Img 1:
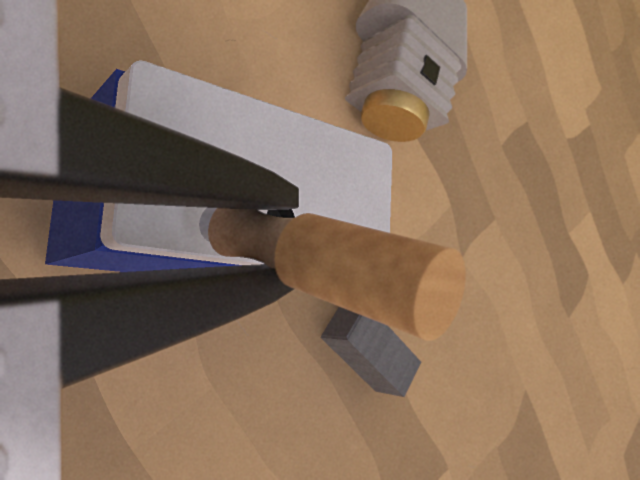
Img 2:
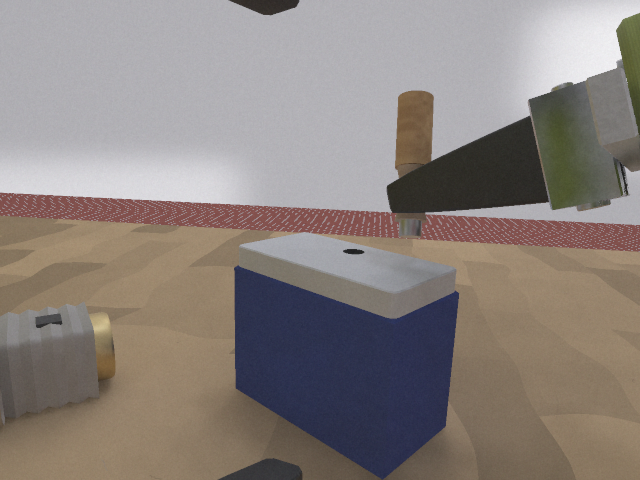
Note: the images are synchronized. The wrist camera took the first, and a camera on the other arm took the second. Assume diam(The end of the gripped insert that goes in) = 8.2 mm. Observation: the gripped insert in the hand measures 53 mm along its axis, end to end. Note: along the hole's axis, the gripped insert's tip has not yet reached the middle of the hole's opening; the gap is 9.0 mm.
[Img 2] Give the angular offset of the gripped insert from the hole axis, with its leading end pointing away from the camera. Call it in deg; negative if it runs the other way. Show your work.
If it were straight, the gripped insert would be seen about 78° from end-on
It's seen about 98° from end-on
Its tail end leans 98 - 78 = 20° farther from the camera, so its leading end points closer to the camera
Final answer: -20
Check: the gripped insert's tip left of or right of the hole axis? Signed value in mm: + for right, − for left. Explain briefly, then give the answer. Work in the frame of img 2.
Leading end at [410, 236], hole at [353, 251]
Gap along the axis ≈ 9.0 mm
Pushed straight in, it lands at [408, 260]
Its miss has a component of 54.9 px right
Scale that way ≈ 2.66 px/mm
Offset = 54.9 / 2.66 = 20.6 mm
Final answer: 20.6
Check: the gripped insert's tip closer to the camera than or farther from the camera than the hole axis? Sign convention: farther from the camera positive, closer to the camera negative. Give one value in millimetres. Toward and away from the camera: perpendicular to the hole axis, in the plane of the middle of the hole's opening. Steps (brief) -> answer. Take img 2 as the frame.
Img 2: leading end at [410, 236], hole at [353, 251]
Img 1: leading end at [215, 222], hole at [281, 219]
Let g be the gap along the axis, d the offset away from img 2's camera, and s the offset to the right in img 2
s ≈ 20.6 mm
In img 2 it looks 6.4 mm out along the axis: 0.97 g + 0.25 d - 0.01 s = 6.4
In img 1 it looks -2.3 mm across the axis (down is positive): 0.96 d + 0.27 s = -2.3
Solving: g = 8.9 mm, d = -8.2 mm
Final answer: -8.2
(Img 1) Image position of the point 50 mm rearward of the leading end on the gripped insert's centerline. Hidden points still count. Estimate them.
[423, 289]
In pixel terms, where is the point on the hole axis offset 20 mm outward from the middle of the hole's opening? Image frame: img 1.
[332, 207]
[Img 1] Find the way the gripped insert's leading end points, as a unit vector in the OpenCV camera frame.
[-0.72, -0.21, 0.66]
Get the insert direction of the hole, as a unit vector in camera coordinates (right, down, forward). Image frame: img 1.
[-0.61, 0.09, 0.79]
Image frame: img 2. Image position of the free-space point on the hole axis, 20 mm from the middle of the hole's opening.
[356, 200]
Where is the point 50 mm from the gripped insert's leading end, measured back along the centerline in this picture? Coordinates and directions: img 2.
[415, 105]
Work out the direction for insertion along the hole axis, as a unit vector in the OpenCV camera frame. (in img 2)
[-0.03, 0.97, 0.23]
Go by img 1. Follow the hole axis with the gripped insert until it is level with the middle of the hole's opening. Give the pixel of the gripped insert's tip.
[196, 227]
